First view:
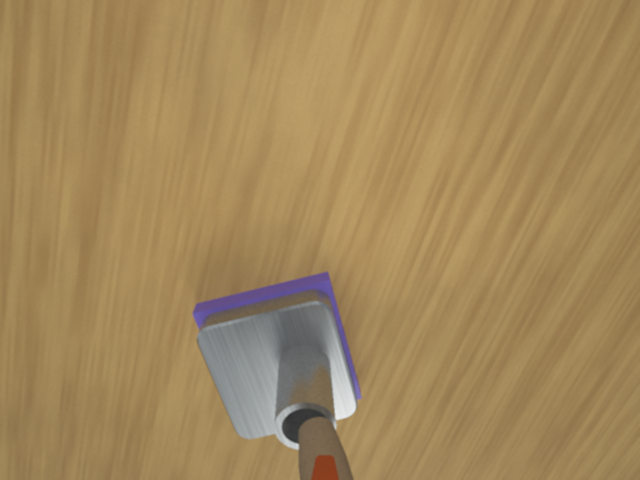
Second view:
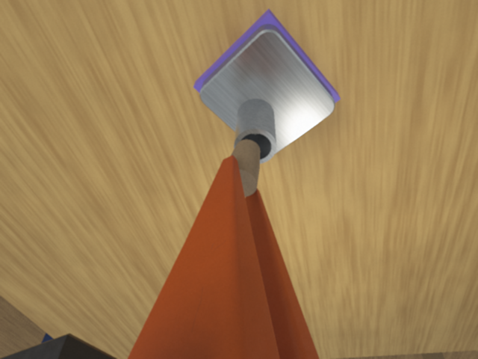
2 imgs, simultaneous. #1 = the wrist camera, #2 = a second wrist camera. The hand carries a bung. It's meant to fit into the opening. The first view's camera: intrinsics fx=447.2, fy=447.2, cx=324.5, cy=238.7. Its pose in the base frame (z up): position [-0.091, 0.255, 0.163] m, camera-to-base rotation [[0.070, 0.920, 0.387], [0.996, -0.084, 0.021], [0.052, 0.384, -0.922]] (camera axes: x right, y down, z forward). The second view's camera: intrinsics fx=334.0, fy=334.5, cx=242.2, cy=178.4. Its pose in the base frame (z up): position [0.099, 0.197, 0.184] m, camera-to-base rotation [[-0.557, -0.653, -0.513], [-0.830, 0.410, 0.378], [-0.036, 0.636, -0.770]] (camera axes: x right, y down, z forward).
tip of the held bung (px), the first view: [316, 430]
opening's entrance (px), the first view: [305, 426]
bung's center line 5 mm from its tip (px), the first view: [318, 443]
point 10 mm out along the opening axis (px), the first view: [305, 451]
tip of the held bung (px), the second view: [247, 149]
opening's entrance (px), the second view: [255, 147]
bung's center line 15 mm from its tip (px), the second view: [242, 169]
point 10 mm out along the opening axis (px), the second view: [255, 159]
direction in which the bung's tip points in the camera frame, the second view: [0.17, -0.65, 0.74]
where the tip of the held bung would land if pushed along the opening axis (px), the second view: [247, 148]
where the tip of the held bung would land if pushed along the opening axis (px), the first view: [316, 428]

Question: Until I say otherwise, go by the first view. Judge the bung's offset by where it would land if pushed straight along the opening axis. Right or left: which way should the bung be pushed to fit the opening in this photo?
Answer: It should be pushed to the left.

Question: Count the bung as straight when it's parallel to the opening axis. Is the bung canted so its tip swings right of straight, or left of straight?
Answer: Left

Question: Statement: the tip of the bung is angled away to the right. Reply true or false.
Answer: false

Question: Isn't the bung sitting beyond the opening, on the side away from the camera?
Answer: Yes

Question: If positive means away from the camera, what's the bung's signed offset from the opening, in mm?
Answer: +0.9 mm

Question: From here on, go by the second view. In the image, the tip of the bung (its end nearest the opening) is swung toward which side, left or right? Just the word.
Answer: right

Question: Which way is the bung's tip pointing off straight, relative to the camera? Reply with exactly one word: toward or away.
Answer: toward
